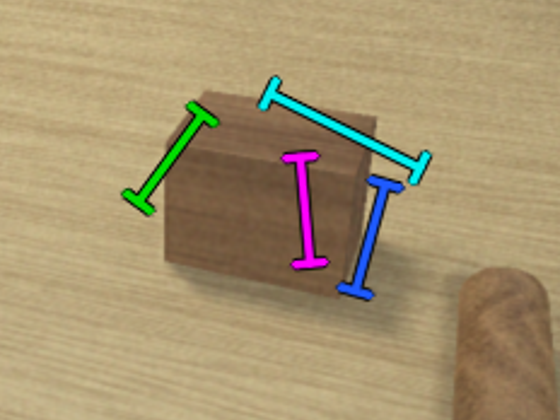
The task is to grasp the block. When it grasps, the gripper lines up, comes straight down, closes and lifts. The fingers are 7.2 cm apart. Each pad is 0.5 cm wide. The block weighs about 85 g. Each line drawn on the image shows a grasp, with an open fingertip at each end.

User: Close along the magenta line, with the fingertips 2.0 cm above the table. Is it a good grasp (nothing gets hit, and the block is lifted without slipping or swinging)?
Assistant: Yes.
